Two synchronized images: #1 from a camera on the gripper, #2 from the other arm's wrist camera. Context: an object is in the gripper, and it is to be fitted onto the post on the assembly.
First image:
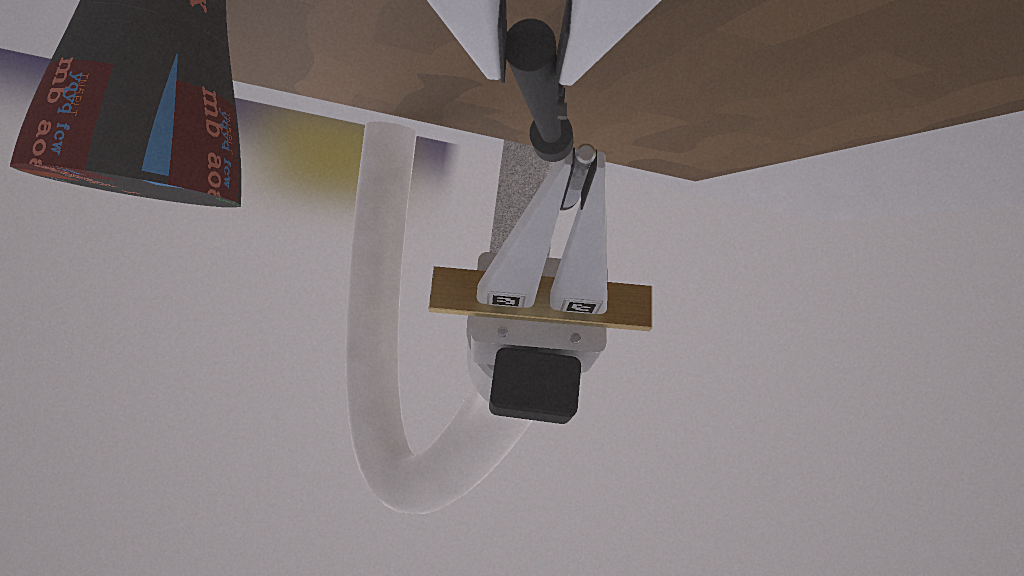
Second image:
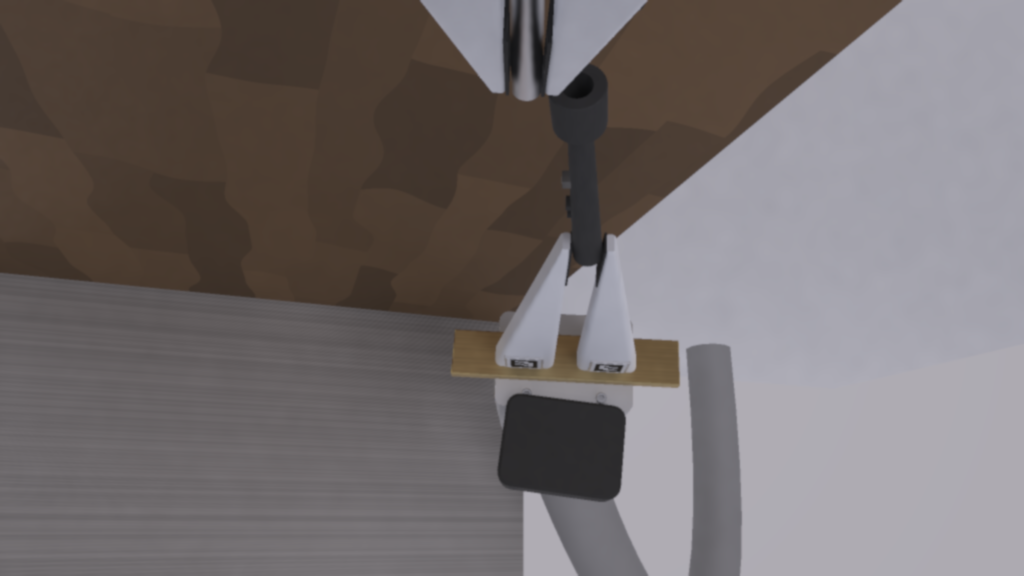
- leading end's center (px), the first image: [553, 141]
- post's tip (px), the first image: [586, 152]
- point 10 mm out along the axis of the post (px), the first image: [590, 145]
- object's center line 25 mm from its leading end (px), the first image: [547, 120]
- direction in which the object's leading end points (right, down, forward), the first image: [0.11, -0.01, 0.99]
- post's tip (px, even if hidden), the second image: [526, 90]
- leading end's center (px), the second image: [577, 85]
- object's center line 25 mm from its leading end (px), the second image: [581, 157]
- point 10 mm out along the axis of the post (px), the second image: [526, 122]
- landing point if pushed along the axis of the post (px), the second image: [577, 82]
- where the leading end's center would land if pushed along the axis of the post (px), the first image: [553, 142]
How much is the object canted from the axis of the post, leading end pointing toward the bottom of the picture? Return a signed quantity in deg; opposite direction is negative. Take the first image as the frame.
0
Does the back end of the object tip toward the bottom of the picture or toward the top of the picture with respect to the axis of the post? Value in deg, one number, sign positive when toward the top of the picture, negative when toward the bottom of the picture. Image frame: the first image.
0
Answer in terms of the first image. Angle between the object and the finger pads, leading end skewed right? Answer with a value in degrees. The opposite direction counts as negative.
6
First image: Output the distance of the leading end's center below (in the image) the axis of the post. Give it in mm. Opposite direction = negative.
-3
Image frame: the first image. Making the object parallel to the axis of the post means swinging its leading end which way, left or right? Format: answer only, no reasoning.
left
